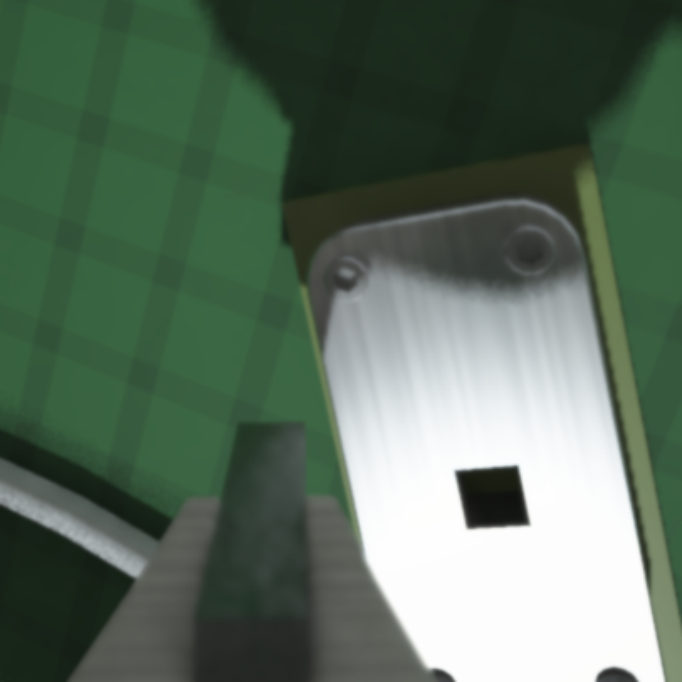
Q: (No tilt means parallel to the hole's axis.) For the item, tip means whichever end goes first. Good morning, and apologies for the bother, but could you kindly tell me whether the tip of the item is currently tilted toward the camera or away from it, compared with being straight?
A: Away

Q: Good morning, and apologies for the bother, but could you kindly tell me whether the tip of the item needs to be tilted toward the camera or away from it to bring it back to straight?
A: Toward

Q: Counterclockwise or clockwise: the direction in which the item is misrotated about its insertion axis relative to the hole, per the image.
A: clockwise

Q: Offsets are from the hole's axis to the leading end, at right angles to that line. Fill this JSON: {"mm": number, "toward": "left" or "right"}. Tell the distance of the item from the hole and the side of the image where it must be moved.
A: {"mm": 24, "toward": "right"}

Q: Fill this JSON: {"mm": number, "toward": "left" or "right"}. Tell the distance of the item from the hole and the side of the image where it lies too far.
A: {"mm": 24, "toward": "left"}

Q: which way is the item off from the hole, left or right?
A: left

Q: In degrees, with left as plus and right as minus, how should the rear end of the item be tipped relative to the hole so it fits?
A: +14.0°

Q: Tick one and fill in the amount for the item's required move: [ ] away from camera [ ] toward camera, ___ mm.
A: Away from camera, 1 mm

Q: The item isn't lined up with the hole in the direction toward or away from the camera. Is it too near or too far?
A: Too near
